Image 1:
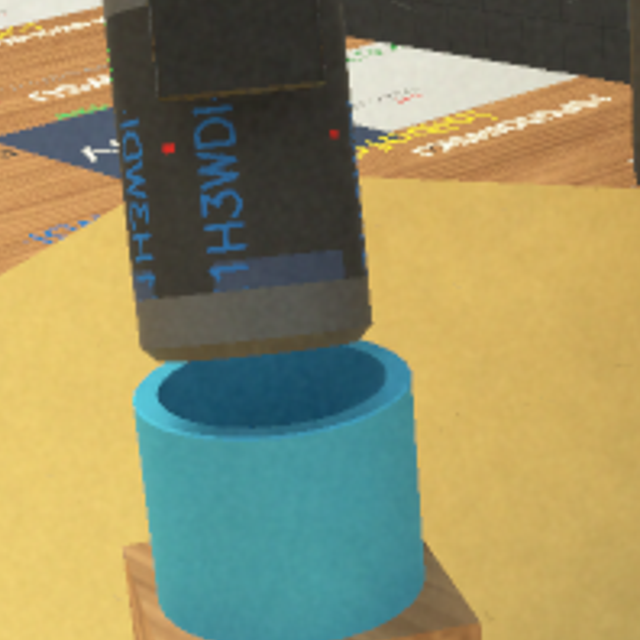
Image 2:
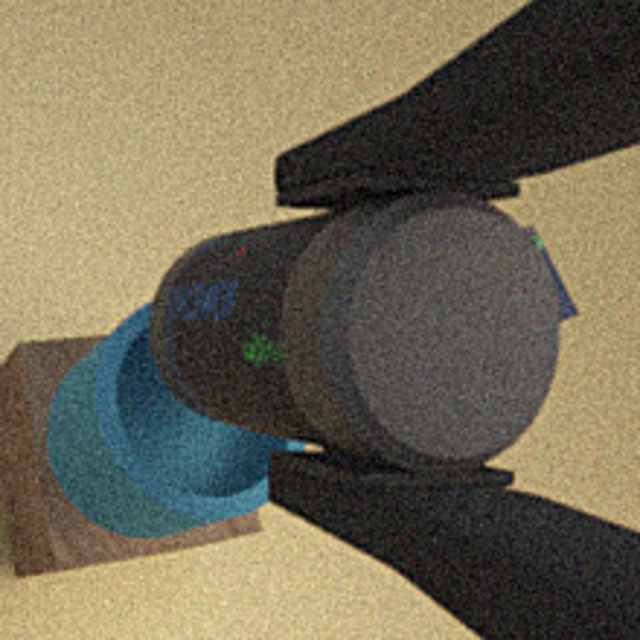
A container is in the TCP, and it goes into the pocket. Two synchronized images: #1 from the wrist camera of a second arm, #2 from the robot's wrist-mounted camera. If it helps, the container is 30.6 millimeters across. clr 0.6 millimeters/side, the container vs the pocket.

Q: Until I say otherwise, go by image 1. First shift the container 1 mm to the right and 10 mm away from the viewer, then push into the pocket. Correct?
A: Not yet. Tilt the container's rear end 18° toward the viewer, pivoting on its leading end. Then make that move, and guide it straight in.
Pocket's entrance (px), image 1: (271, 382)
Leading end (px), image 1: (257, 351)
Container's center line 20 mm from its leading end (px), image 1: (242, 197)
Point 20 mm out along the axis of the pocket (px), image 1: (258, 242)
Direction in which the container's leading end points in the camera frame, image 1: [0.10, 0.99, 0.09]
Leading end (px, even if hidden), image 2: (233, 328)
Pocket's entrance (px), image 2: (206, 401)
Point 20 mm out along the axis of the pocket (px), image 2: (262, 369)
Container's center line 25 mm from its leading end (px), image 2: (313, 329)
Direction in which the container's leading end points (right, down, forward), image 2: [-0.29, -0.01, 0.96]
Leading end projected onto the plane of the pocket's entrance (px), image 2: (211, 343)
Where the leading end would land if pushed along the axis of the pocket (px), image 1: (263, 411)

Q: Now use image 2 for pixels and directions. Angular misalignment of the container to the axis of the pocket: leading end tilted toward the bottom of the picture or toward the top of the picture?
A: Up

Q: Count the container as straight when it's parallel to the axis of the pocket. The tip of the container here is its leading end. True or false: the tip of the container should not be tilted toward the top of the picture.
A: True
